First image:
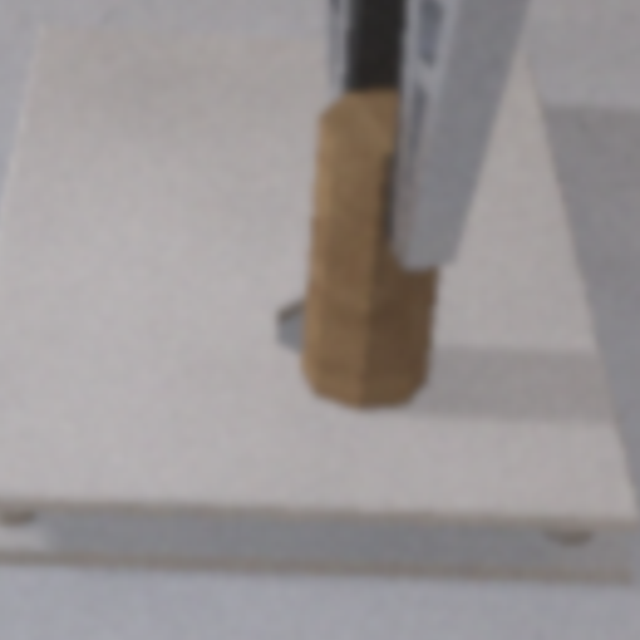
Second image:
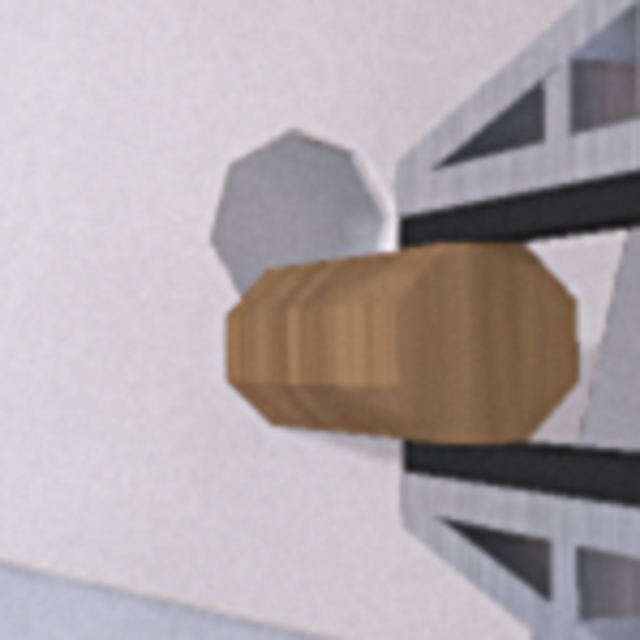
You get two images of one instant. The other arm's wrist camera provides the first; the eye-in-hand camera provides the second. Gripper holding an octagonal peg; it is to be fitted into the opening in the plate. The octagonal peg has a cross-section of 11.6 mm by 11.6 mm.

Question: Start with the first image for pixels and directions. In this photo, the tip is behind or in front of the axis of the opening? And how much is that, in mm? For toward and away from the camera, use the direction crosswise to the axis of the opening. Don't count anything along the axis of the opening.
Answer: 8 mm in front
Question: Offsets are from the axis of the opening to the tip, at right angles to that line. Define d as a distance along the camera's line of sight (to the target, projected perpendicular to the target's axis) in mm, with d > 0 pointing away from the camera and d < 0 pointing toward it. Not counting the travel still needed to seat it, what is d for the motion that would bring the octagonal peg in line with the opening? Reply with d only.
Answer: 8
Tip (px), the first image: [364, 375]
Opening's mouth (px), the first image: [343, 328]
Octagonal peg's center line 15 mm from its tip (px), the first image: [376, 243]
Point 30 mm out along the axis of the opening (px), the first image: [366, 58]
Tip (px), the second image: [300, 346]
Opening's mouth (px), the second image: [306, 228]
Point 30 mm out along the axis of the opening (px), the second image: [514, 188]
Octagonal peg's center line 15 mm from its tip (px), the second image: [390, 344]
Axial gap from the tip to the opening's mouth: 0 mm
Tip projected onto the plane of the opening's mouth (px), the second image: [299, 346]
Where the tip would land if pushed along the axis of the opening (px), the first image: [364, 376]
